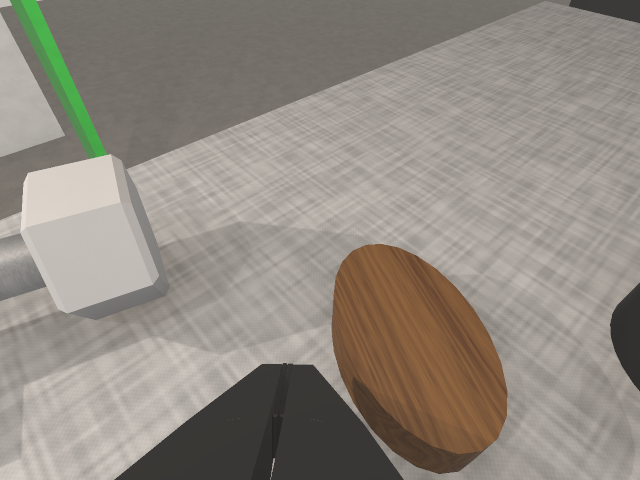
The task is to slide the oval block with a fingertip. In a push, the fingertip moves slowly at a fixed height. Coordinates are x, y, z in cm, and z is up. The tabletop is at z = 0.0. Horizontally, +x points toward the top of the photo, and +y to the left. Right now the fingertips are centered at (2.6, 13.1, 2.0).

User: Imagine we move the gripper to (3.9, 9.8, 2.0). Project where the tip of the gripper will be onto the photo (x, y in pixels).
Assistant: (378, 346)

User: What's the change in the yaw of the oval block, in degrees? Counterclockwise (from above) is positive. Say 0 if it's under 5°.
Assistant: 0
